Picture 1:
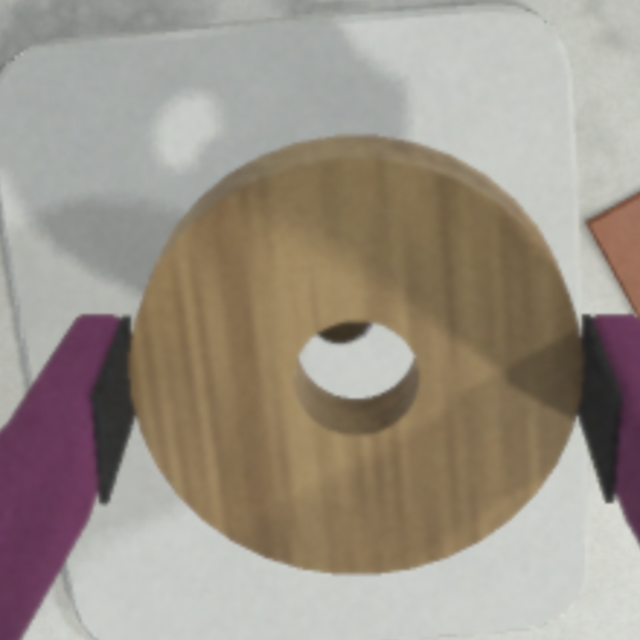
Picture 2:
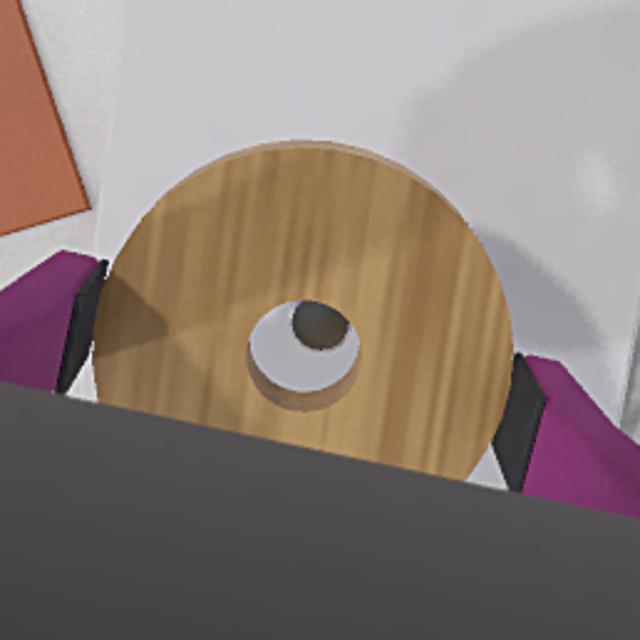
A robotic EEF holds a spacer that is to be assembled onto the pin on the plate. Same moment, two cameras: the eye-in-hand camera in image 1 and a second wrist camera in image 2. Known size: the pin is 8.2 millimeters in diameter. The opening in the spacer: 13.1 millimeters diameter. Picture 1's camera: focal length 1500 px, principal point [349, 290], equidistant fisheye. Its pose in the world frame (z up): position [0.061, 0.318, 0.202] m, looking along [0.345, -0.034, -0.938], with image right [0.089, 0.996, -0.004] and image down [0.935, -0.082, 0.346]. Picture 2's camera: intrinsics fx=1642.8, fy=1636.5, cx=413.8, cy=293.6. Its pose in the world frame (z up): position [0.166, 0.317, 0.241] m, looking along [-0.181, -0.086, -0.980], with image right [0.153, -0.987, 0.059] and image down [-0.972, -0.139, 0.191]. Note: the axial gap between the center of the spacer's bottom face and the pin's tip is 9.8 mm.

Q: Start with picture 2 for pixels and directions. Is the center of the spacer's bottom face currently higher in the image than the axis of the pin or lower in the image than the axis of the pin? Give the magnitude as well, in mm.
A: 0.2 mm higher
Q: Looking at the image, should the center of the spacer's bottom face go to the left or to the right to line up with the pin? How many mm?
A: 1.9 mm right
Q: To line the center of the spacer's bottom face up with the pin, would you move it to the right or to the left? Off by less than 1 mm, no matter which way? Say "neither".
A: Right
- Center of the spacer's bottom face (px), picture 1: [356, 344]
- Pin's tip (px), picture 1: [340, 314]
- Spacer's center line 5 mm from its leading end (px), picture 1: [356, 362]
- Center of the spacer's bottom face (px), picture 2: [304, 338]
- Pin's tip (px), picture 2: [320, 322]
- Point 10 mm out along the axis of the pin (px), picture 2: [320, 339]
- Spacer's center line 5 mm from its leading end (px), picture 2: [304, 347]
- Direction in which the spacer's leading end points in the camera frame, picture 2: [-0.06, -0.19, 0.98]
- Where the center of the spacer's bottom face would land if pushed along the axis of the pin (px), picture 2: [305, 321]
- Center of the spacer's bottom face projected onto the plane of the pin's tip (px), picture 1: [356, 312]
